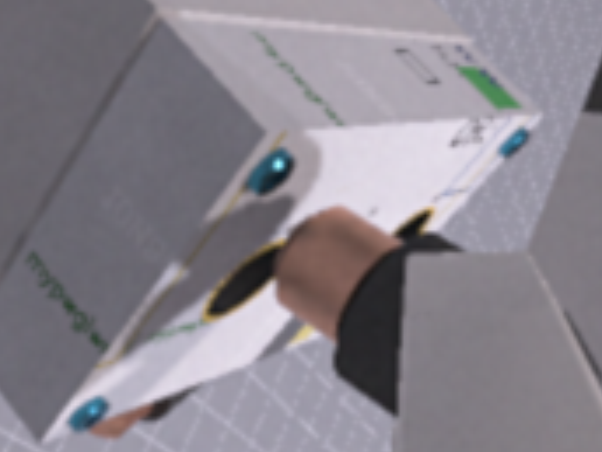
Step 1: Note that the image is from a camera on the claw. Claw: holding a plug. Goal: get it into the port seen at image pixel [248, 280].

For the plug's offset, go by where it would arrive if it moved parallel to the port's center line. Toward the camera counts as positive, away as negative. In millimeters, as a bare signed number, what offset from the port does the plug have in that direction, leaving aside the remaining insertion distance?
15.0
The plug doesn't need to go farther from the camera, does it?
Yes, it does.
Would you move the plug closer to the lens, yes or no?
No
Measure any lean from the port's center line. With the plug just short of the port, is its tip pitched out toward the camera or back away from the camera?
Back away from the camera
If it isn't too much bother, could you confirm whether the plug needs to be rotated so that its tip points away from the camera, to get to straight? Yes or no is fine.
No
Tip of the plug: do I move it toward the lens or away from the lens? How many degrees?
Toward the lens, 11°
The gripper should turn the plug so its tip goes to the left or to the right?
So the tip goes to the right.
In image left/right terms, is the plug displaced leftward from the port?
No
